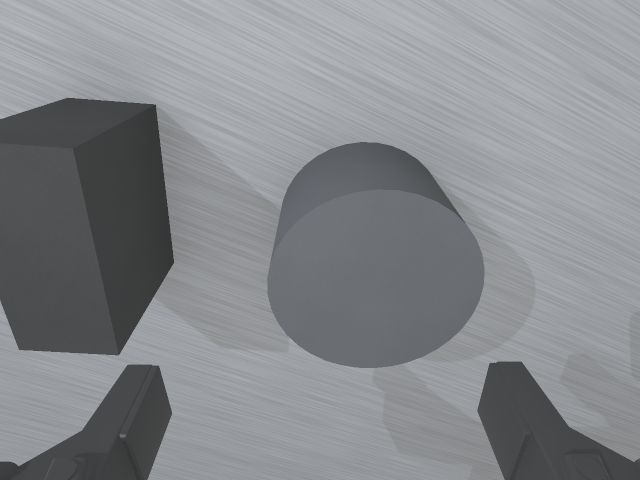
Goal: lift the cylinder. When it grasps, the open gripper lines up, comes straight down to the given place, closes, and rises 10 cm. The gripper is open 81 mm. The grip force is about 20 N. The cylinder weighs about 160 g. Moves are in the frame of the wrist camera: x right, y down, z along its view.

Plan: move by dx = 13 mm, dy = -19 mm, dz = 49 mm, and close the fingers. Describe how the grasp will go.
It's held firmly, and lifts cleanly.

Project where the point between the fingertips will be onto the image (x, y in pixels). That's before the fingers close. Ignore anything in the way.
[356, 289]

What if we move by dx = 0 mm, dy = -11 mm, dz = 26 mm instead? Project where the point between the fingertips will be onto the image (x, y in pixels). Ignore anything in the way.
[323, 324]

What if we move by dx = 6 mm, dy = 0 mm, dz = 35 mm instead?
[340, 350]

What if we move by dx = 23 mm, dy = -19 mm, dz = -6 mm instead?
[419, 318]
